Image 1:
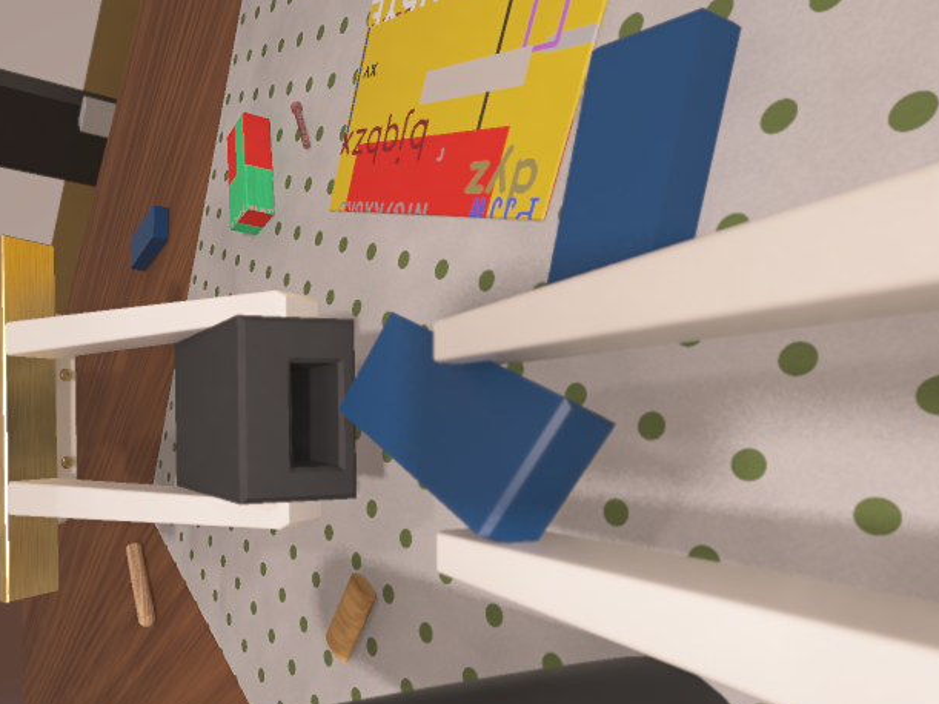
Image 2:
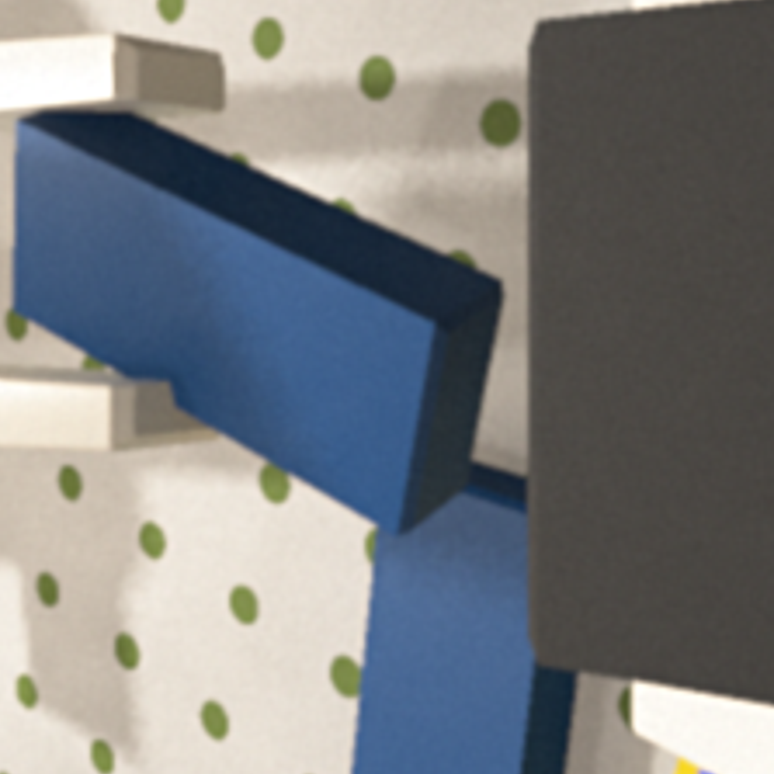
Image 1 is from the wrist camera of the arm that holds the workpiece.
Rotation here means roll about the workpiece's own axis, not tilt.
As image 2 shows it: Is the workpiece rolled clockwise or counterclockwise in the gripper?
counterclockwise
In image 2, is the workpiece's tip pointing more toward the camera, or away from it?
toward
